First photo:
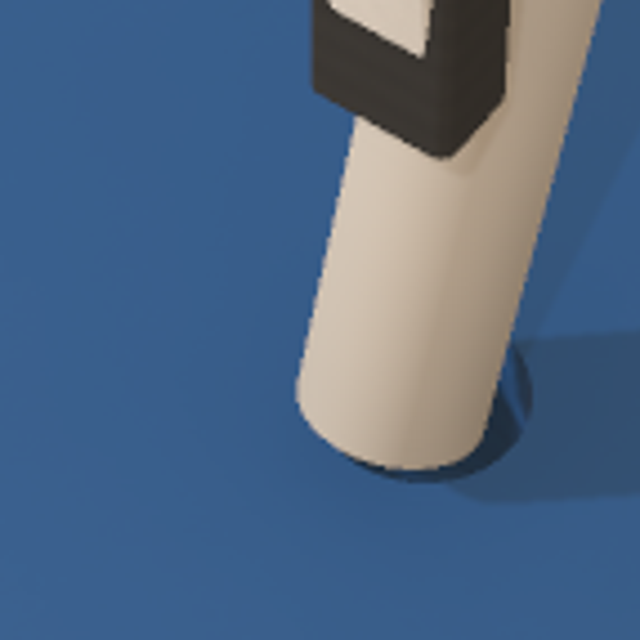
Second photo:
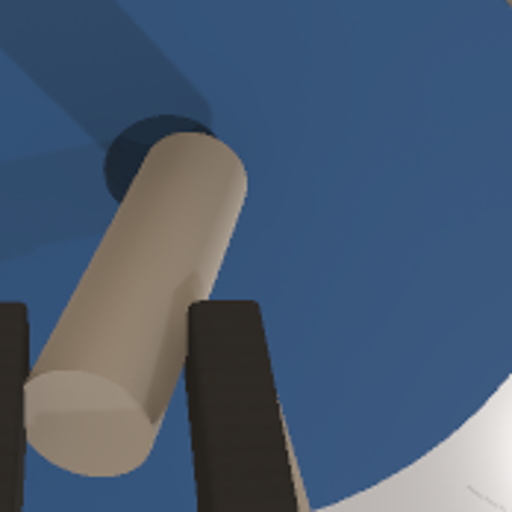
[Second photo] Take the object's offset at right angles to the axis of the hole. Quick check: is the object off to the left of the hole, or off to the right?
It's off to the right.

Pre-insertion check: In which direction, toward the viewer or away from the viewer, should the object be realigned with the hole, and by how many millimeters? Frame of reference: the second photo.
Toward the viewer, 1 mm

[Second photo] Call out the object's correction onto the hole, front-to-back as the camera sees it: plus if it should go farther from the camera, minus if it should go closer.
-1 mm

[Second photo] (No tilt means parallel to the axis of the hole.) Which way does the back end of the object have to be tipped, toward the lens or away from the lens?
Away from the lens

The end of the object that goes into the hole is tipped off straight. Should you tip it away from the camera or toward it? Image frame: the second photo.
toward

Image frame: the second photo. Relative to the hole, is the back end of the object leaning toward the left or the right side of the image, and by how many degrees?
Toward the left side, 18 degrees

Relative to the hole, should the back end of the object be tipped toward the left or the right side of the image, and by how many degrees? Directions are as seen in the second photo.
Toward the right side, 18 degrees
